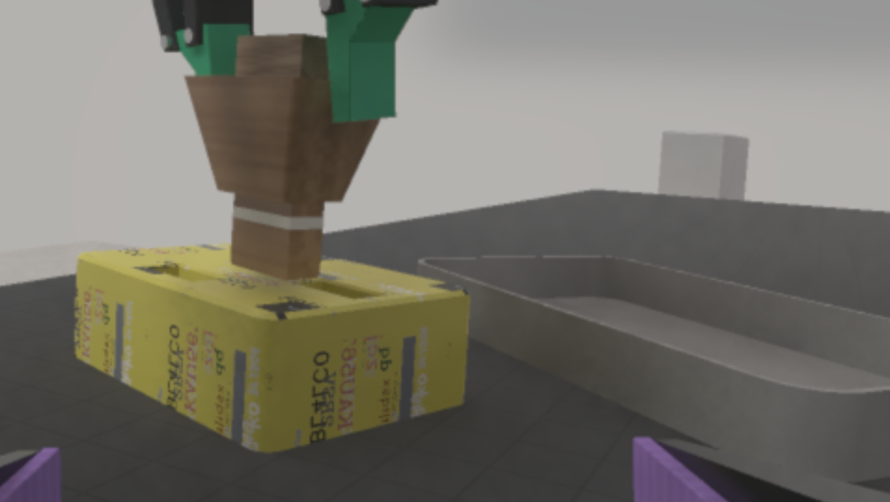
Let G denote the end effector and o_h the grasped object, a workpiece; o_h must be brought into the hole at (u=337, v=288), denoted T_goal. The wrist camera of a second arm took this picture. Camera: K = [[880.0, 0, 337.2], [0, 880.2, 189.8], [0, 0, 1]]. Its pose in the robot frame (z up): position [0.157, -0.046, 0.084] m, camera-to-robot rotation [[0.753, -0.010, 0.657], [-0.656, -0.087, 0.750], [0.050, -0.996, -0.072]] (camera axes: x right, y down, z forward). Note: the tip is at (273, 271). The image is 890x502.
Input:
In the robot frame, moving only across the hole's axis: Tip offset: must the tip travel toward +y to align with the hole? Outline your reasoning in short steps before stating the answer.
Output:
Move to the right ≈ 19.4 mm, along [0.77, -0.63, 0.00]
Move further from the camera ≈ -1.9 mm, along [0.63, 0.77, 0.00]
y: 19.4 × -0.63 + -1.9 × 0.77 = -13.7 mm
Answer: No
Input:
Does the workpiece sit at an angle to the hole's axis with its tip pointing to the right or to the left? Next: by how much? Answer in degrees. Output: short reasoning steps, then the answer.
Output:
Tip at (273, 271)
50 mm back along its center line: (284, 103)
If it were straight, that would be at (281, 103)
The difference has a component of 3.6 px to the right
At about 3.39 px/mm, that's 3.6 / 3.39 = 1.1 mm
Its back end leans asin(1.1 / 50) = 1° that way, so its tip points to the left
Answer: Left, 1°
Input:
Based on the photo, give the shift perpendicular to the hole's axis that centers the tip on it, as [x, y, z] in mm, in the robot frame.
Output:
[13.8, -13.8, 0.0]
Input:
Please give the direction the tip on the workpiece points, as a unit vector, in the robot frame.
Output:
[-0.01, 0.02, -1.00]
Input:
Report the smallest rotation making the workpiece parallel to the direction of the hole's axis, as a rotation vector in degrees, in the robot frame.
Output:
[-1, -1, 0]
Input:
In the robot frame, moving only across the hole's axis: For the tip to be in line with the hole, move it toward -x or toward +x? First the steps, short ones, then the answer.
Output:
Move to the right ≈ 19.4 mm, along [0.77, -0.63, 0.00]
Move further from the camera ≈ -1.9 mm, along [0.63, 0.77, 0.00]
x: 19.4 × 0.77 + -1.9 × 0.63 = 13.7 mm
Answer: +x
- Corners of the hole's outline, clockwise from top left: (291, 281), (322, 278), (386, 294), (354, 298)
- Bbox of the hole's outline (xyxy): [291, 278, 386, 298]
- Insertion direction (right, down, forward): [-0.05, 1.00, 0.07]
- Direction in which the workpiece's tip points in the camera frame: [-0.07, 0.99, 0.08]
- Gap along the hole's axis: 3.9 mm
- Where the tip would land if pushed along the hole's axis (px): (272, 284)
